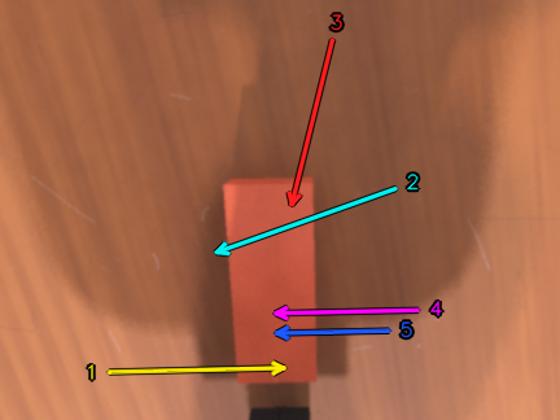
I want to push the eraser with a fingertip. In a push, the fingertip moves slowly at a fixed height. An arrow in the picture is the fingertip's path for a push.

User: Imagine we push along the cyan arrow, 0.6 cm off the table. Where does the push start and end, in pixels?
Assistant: From [395, 188] to [217, 252]

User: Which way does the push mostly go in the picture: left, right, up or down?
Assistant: left

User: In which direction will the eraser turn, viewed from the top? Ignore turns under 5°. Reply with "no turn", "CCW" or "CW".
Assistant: CCW
